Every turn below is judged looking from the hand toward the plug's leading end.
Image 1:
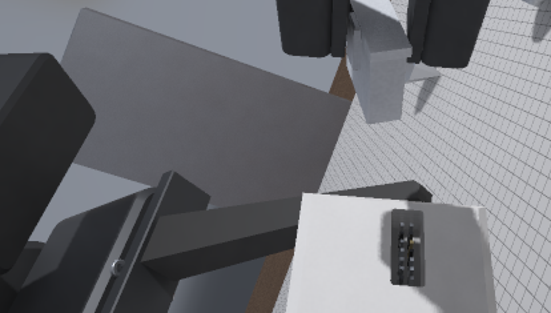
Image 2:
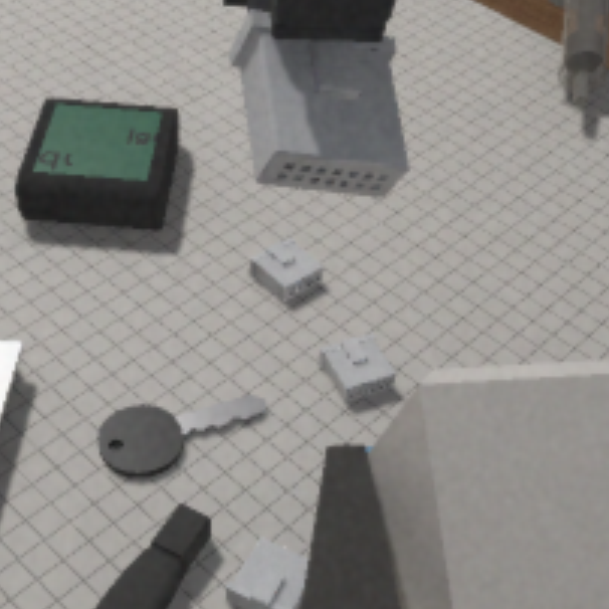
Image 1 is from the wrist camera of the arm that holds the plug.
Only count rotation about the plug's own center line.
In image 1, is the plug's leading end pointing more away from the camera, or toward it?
Away
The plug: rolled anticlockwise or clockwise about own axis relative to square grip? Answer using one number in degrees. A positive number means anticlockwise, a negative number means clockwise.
17
